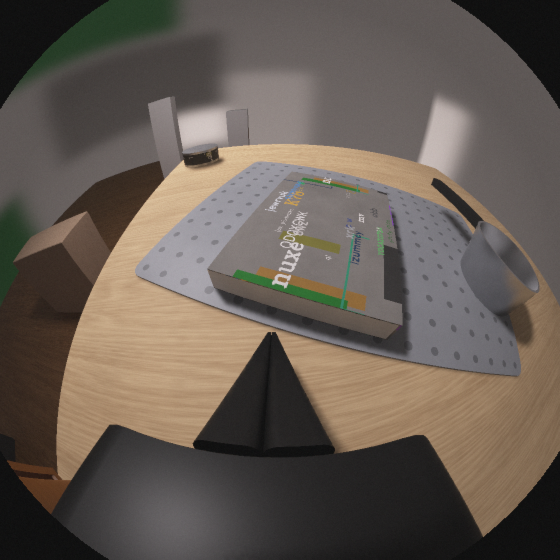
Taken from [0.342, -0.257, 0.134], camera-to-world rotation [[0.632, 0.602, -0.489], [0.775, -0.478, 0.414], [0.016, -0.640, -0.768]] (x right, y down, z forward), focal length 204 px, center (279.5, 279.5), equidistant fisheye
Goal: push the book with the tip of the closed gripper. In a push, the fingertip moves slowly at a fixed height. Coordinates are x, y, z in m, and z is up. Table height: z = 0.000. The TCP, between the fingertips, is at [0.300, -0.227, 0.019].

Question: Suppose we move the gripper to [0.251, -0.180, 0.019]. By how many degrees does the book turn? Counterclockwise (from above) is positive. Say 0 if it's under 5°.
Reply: -7

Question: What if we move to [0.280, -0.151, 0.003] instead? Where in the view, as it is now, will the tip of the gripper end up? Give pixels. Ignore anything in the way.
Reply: [327, 275]

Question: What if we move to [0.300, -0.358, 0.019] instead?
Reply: [108, 436]

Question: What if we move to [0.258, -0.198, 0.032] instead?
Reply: [268, 260]

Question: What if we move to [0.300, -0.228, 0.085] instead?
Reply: [265, 257]
